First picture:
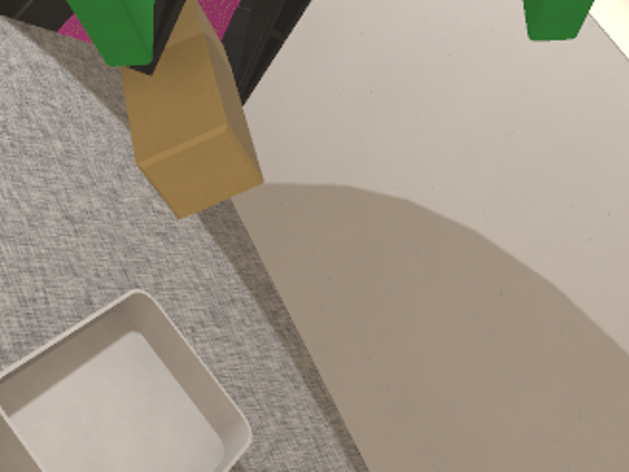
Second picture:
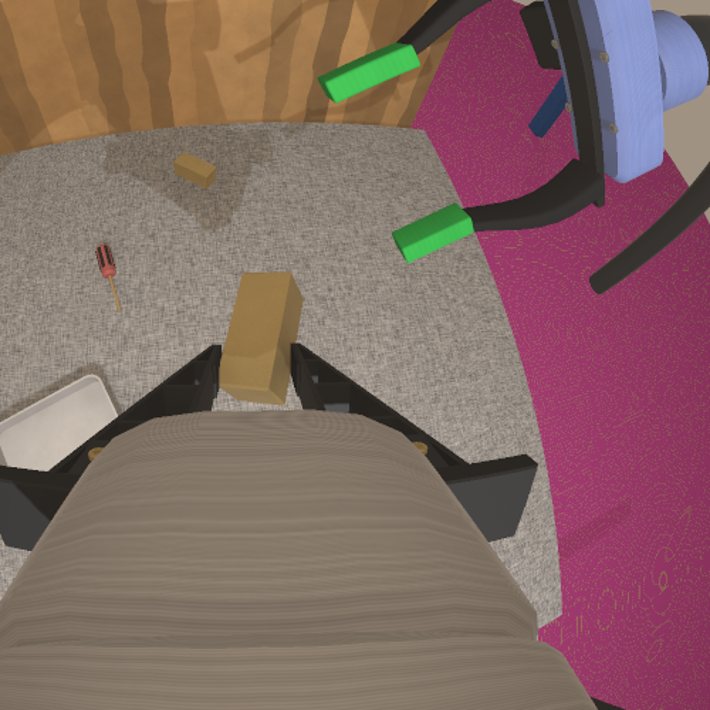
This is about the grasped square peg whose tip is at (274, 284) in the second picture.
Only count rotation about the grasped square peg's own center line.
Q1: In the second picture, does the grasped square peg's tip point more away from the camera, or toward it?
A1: Away
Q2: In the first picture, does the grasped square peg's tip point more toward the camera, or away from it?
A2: Toward
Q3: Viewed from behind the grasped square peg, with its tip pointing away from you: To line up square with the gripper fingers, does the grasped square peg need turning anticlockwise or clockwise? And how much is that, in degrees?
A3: 19 degrees clockwise
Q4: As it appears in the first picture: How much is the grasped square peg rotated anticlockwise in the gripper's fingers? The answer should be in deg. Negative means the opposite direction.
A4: -19
